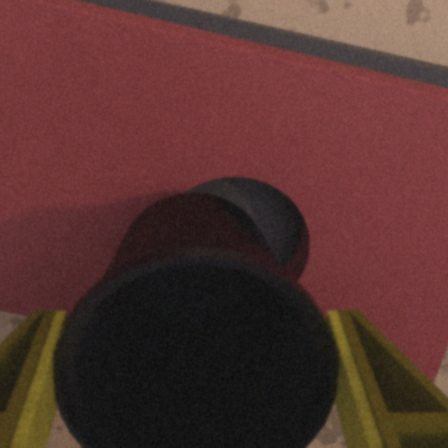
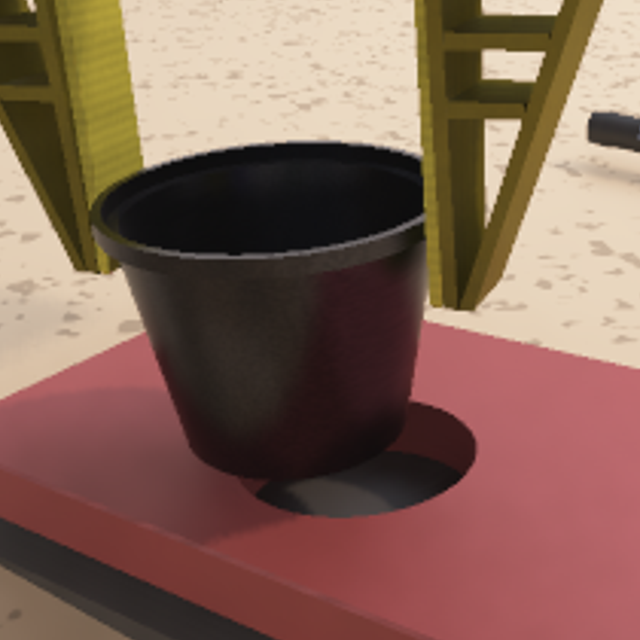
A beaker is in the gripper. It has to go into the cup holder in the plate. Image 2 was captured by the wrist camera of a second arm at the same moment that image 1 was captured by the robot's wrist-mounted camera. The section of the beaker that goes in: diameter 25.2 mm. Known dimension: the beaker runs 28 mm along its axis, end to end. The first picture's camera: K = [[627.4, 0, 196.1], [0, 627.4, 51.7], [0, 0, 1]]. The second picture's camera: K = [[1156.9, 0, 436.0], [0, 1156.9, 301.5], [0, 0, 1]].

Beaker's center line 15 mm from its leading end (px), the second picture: (285, 301)
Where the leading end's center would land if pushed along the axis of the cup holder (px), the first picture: (193, 248)
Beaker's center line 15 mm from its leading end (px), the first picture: (194, 316)
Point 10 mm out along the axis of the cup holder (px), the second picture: (350, 372)
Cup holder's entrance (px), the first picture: (233, 247)
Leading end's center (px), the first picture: (193, 257)
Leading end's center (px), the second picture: (297, 420)

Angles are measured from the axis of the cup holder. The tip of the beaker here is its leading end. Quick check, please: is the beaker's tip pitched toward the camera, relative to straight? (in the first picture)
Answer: Yes

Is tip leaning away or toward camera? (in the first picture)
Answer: toward
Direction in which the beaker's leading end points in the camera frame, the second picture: [0.04, 0.91, 0.41]
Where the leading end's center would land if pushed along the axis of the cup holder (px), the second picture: (300, 443)
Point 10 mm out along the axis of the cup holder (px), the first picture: (236, 280)
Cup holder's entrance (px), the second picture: (356, 451)

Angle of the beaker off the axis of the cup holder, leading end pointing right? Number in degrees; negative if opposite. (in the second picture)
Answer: 0
